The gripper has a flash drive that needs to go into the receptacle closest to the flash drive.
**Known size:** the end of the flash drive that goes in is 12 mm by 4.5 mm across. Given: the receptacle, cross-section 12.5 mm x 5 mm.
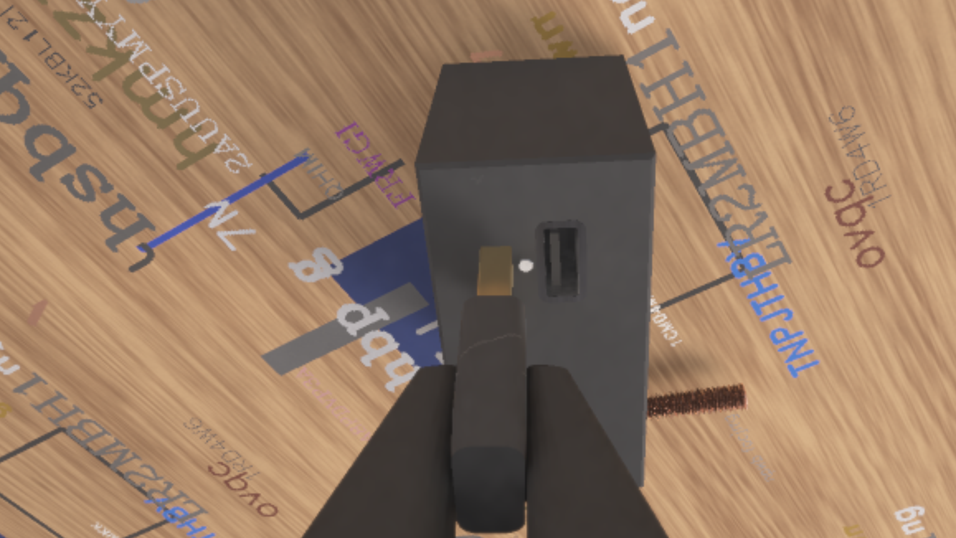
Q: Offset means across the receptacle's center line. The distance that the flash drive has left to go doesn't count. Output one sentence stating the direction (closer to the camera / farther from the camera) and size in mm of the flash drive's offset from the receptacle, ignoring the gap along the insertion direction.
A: The flash drive is 1.2 mm farther from the camera.

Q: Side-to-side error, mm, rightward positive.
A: -9.5 mm

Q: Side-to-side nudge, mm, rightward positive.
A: 9.5 mm

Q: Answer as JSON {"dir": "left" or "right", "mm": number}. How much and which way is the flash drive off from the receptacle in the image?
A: {"dir": "left", "mm": 9.5}

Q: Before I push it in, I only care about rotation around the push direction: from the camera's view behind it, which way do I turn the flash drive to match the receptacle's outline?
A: Counterclockwise

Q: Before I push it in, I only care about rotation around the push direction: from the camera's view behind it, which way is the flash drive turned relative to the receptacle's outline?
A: Clockwise

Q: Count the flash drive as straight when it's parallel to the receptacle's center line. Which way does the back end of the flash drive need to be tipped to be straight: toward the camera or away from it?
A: The back end needs to be tipped toward the camera.

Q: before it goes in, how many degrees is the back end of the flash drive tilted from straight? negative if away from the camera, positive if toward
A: -2°

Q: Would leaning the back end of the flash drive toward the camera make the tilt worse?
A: No
